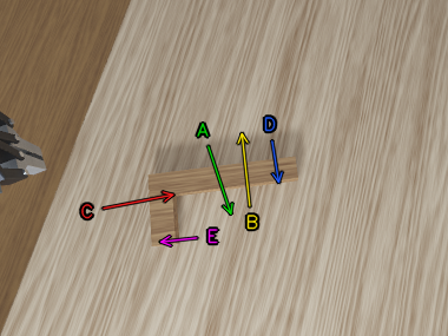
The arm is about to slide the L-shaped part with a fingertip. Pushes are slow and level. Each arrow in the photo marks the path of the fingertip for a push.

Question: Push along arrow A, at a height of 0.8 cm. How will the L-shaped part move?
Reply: It slides, and turns clockwise by about 35° (seen from above).
